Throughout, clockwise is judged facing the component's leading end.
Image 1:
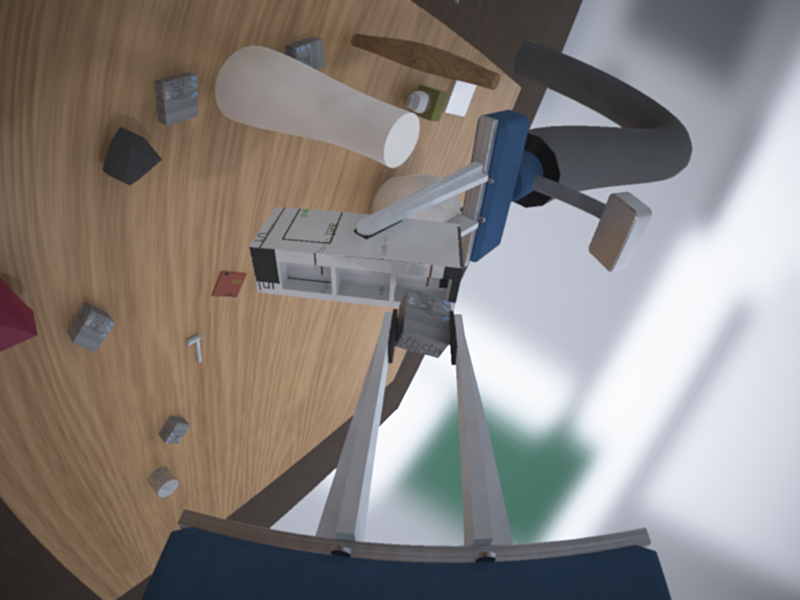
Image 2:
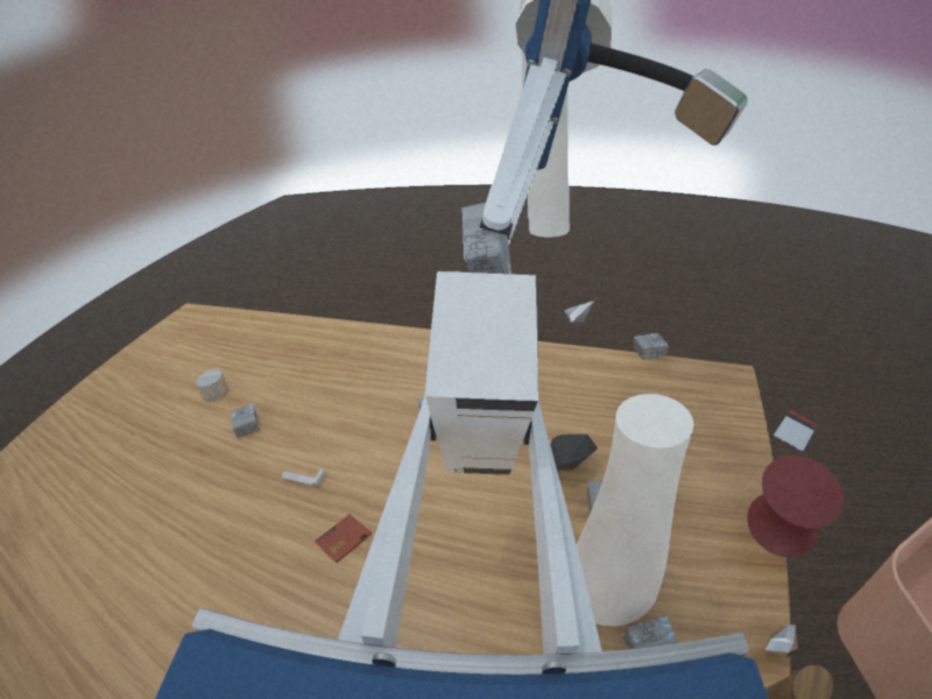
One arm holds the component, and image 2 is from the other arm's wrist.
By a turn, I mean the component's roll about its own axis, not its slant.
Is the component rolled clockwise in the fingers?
no
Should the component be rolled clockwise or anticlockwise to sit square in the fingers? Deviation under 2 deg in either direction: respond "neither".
clockwise
